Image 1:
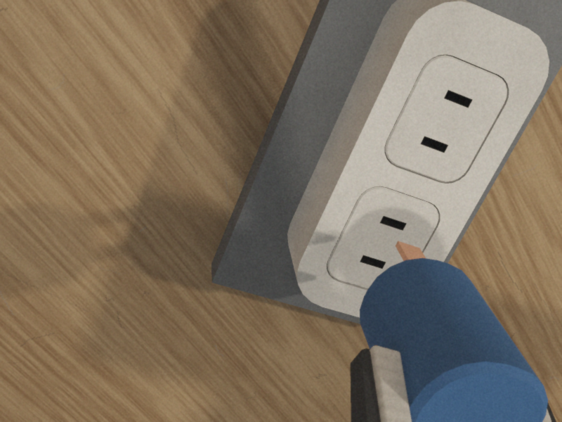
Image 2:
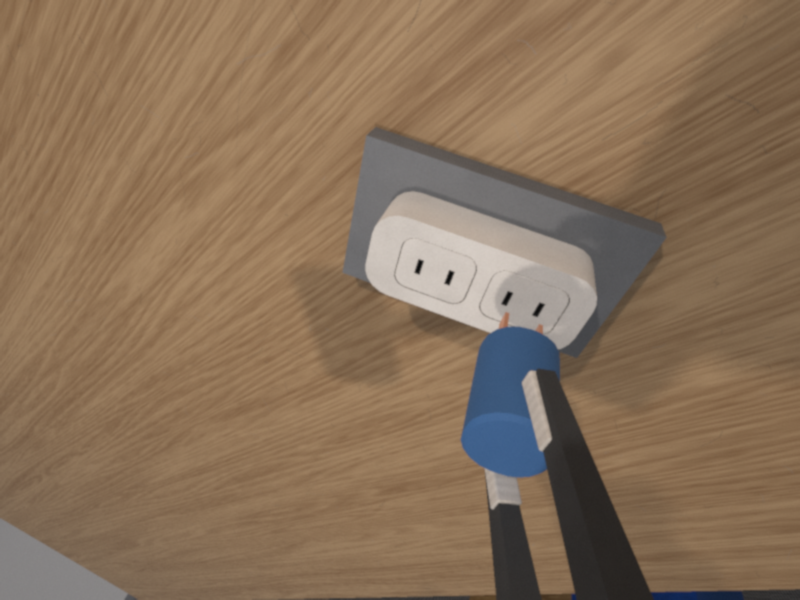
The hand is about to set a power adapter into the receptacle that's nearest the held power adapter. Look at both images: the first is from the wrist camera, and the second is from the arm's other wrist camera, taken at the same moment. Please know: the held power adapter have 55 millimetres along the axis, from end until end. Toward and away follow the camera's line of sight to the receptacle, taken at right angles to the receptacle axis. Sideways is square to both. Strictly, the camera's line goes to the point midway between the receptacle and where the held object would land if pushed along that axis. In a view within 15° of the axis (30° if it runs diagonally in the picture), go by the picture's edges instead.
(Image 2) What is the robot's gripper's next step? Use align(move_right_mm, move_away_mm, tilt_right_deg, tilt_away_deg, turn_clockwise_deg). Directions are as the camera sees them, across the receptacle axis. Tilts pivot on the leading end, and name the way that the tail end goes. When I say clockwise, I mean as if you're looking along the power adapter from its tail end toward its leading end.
align(-0.1, 0.2, 0, 0, 0)
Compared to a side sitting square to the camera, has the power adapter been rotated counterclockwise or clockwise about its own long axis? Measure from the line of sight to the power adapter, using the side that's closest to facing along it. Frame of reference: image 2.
clockwise
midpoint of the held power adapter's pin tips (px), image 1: (395, 266)
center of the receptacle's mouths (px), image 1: (382, 242)
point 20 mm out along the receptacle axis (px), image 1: (403, 282)
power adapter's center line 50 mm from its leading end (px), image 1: (468, 406)
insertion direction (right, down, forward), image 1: [-0.11, -0.44, 0.89]
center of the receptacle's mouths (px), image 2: (522, 304)
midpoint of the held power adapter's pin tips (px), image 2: (520, 323)
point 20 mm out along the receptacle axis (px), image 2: (519, 338)
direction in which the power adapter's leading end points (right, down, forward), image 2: [0.27, -0.59, 0.76]
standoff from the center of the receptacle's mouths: 12.4 mm
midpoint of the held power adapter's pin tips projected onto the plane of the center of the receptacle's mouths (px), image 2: (523, 303)
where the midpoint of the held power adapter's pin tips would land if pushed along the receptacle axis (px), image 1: (383, 243)
